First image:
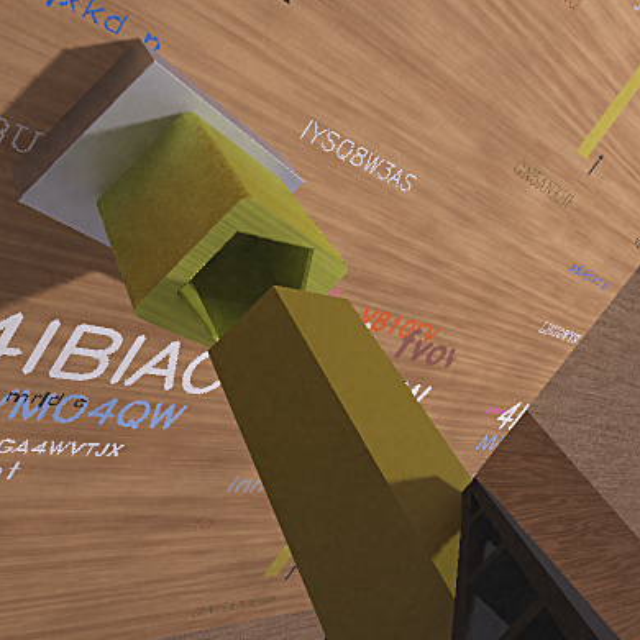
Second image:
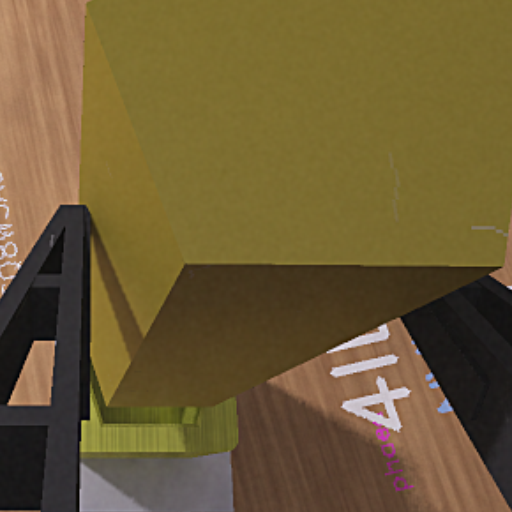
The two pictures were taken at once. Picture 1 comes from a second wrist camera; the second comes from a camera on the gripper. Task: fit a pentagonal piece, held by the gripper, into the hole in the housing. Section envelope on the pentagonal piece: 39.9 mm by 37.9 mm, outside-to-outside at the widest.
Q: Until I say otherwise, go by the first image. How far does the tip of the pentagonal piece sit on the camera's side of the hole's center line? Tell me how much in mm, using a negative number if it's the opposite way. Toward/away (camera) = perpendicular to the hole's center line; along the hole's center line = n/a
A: -2

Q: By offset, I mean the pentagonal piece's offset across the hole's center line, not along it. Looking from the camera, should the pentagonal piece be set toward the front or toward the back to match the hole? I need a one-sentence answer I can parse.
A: It should be set toward the front.

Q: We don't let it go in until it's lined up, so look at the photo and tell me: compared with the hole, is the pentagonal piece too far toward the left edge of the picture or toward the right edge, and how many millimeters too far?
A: Toward the right edge, 1 mm

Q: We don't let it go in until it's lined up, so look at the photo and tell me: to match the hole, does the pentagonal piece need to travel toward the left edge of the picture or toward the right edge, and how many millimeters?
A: Toward the left edge, 1 mm
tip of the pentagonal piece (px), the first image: (284, 339)
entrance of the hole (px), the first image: (251, 288)
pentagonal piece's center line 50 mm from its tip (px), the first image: (359, 478)
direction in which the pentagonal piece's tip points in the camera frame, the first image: [-0.53, -0.55, 0.65]
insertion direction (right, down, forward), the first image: [-0.55, -0.53, 0.64]
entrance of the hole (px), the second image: (148, 359)
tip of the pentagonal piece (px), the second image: (157, 335)
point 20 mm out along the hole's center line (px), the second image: (156, 345)
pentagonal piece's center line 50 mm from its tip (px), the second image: (193, 277)
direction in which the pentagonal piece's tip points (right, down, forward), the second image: [-0.03, 0.32, 0.95]
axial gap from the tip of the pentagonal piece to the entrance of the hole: 24 mm
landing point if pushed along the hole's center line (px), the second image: (148, 352)
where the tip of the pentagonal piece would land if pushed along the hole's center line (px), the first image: (255, 290)
